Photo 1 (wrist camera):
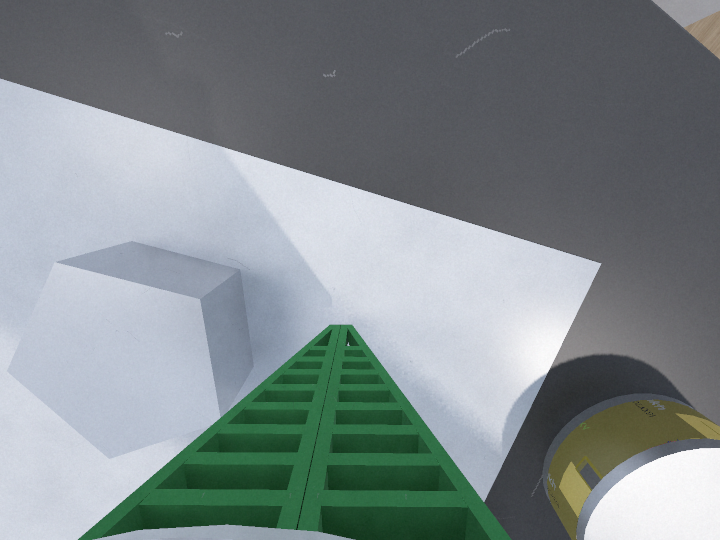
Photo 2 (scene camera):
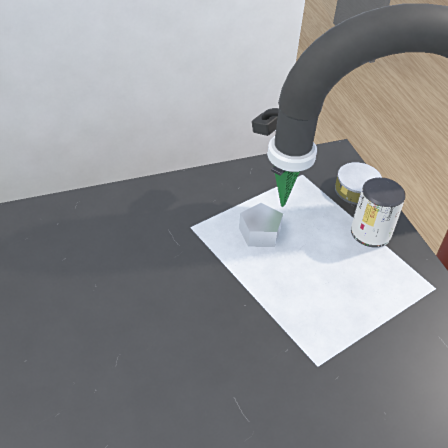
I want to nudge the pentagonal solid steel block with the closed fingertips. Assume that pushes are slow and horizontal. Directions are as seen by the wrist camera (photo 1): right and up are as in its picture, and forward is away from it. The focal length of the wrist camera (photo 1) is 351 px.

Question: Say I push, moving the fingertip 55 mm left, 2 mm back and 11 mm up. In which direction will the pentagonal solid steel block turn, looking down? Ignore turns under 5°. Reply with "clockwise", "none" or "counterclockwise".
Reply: counterclockwise

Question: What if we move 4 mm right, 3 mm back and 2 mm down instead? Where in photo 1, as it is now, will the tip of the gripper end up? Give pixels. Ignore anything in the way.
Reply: (349, 336)
